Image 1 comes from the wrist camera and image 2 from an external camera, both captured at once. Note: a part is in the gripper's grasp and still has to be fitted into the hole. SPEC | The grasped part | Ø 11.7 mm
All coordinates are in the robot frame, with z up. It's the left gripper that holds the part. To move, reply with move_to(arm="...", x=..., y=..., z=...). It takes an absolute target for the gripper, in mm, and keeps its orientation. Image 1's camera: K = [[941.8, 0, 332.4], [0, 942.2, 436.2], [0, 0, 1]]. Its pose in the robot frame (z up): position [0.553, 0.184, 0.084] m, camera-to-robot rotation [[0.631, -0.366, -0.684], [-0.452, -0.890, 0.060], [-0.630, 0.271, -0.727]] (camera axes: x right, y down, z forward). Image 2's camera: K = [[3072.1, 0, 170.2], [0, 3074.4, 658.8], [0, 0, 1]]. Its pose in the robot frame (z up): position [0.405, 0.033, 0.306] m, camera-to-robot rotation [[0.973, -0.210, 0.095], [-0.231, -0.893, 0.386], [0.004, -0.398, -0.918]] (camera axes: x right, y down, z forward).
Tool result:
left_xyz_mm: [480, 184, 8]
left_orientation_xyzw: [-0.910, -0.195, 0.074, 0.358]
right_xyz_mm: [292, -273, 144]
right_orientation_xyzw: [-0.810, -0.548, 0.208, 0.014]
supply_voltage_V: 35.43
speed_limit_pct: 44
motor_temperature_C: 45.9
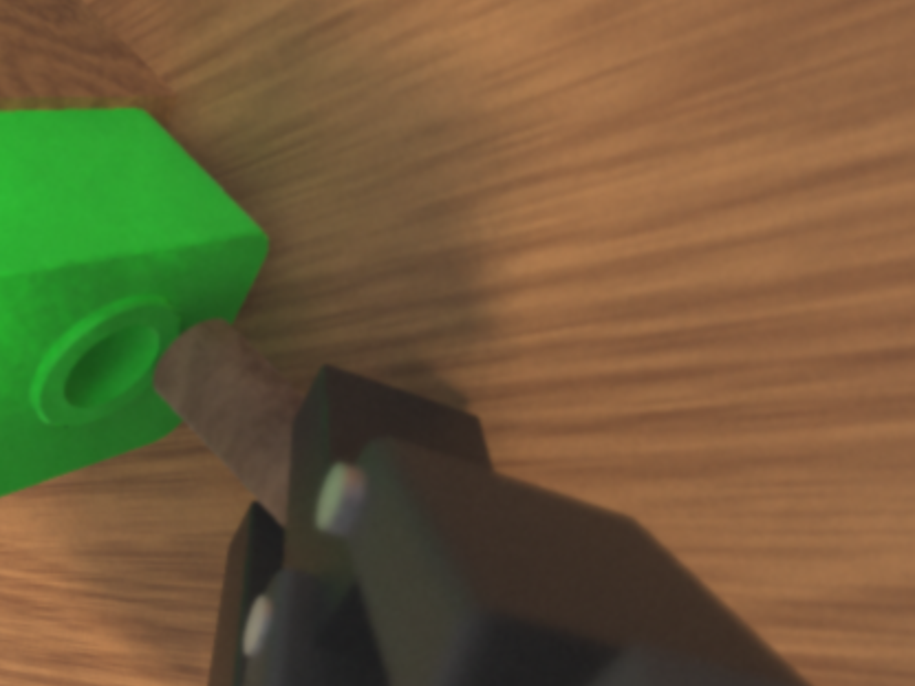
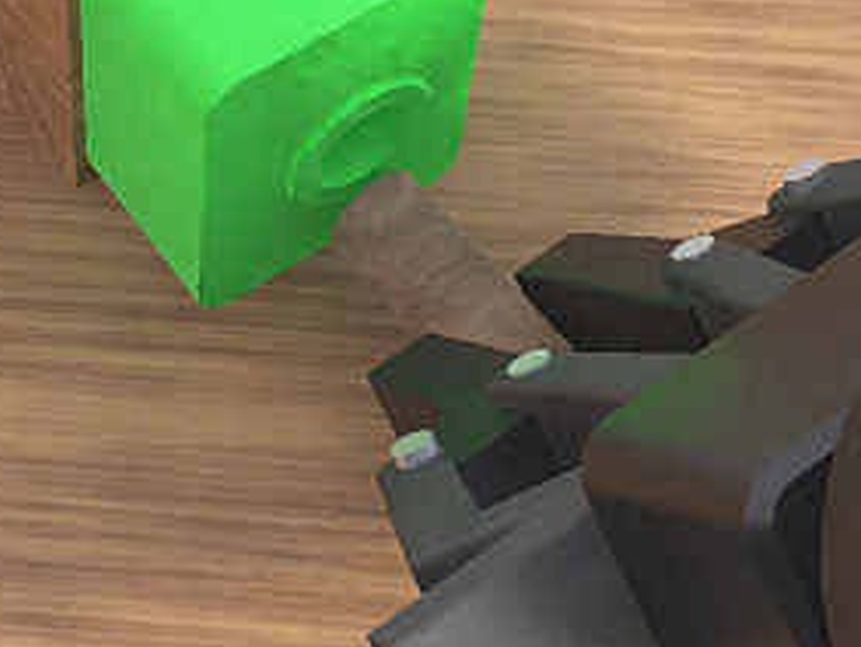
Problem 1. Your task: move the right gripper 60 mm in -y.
move_to(arm="right", x=292, y=-333, z=144)

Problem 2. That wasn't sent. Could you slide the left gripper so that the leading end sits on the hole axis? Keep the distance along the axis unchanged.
move_to(arm="left", x=480, y=184, z=18)
